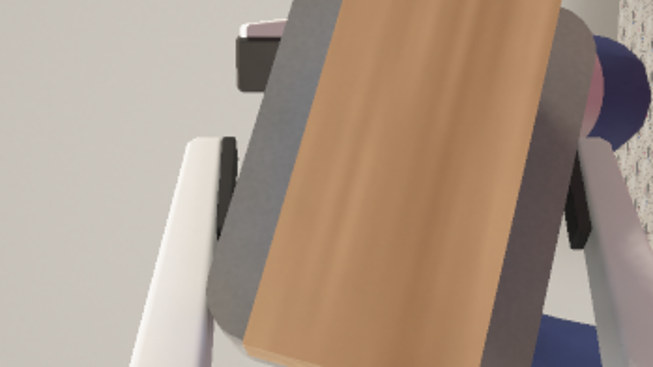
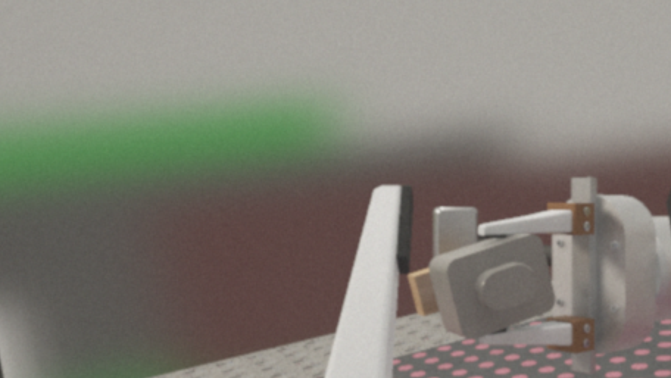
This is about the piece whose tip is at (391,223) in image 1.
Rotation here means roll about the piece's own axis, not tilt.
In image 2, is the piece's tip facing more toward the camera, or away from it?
toward

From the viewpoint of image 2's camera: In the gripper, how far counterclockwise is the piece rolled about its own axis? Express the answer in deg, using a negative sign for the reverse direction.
15

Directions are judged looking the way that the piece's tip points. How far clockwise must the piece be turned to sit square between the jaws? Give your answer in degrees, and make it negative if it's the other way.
-15

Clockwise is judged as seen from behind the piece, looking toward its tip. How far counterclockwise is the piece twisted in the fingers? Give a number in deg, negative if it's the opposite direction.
-15

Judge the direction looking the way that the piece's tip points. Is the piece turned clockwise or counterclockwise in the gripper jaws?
clockwise
